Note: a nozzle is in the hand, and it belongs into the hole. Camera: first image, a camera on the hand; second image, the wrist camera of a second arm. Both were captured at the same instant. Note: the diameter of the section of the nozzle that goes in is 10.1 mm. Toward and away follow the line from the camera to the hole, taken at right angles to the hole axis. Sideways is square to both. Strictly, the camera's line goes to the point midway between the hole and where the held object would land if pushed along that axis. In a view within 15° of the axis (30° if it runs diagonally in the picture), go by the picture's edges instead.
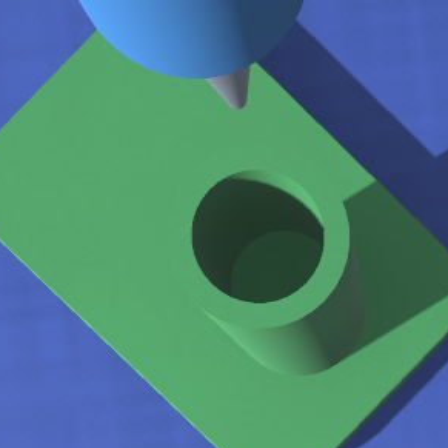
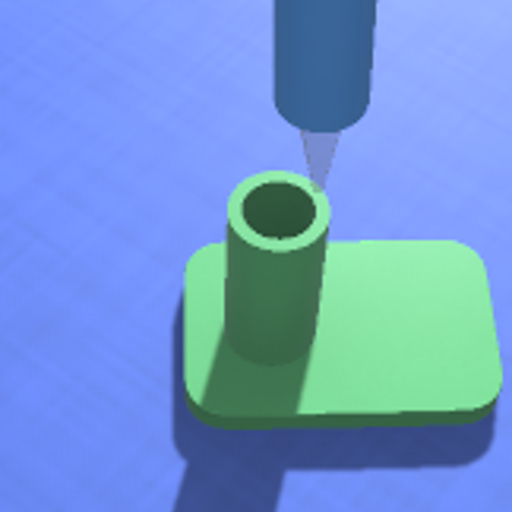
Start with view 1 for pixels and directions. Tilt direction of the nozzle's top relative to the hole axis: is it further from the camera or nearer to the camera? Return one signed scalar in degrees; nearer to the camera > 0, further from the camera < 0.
1.8

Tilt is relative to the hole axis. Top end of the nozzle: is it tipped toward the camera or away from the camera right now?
toward

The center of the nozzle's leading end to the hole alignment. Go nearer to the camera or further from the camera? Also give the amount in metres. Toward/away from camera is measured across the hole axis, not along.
nearer, 0.009 m

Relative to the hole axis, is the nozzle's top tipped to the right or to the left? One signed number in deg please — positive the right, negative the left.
1.9

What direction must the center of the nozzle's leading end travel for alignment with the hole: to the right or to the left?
left
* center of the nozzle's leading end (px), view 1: [236, 99]
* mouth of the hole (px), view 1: [258, 236]
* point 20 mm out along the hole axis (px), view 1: [227, 181]
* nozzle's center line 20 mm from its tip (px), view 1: [206, 5]
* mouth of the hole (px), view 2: [278, 210]
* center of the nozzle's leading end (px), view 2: [317, 189]
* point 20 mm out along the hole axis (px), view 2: [283, 146]
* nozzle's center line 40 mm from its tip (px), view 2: [323, 48]
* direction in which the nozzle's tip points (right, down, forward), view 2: [0.05, 0.68, 0.73]
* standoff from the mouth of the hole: 0.015 m
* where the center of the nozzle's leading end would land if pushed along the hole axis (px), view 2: [312, 236]
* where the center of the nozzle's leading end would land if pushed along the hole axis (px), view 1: [259, 152]
